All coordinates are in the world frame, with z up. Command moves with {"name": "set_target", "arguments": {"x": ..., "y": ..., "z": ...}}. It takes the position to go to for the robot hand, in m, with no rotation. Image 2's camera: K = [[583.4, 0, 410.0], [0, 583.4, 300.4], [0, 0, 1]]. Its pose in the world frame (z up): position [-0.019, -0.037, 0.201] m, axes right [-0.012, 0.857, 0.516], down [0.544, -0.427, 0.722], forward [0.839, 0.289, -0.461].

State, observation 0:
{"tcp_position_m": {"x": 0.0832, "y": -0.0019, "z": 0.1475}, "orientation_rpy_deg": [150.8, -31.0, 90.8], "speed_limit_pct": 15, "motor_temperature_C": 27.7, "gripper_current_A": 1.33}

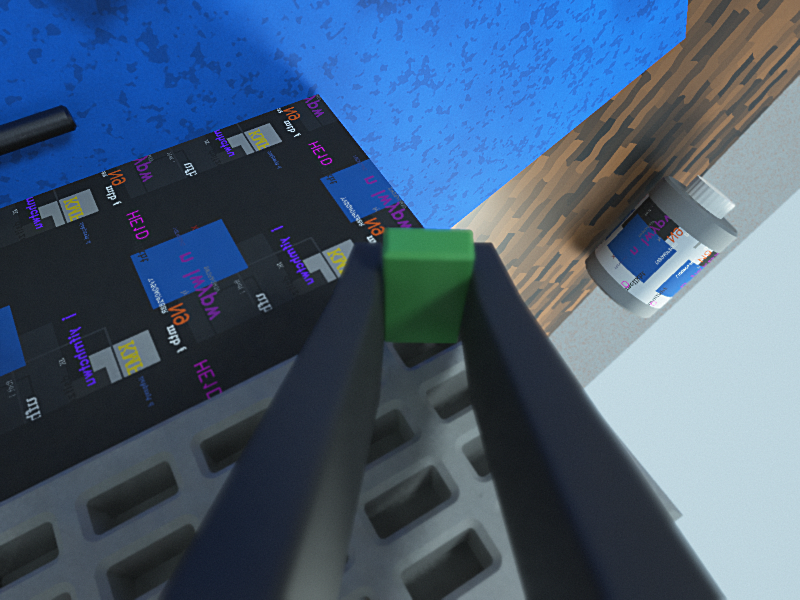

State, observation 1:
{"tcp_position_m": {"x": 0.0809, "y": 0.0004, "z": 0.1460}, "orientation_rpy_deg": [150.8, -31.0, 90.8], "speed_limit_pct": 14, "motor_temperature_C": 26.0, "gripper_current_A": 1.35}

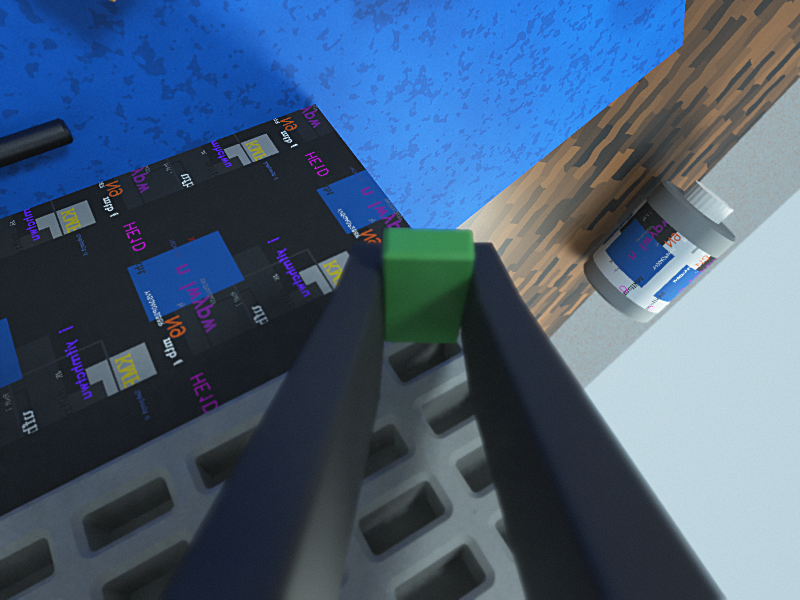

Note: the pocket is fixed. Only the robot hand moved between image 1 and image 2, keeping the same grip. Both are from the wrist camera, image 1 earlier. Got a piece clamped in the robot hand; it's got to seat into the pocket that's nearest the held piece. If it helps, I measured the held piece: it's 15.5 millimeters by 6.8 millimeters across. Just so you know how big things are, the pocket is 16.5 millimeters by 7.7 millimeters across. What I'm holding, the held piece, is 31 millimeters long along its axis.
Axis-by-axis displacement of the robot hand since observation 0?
{"x": -0.0023, "y": 0.0023, "z": -0.0015}

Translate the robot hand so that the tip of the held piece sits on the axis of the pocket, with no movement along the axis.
{"name": "set_target", "arguments": {"x": 0.0809, "y": 0.0016, "z": 0.1466}}
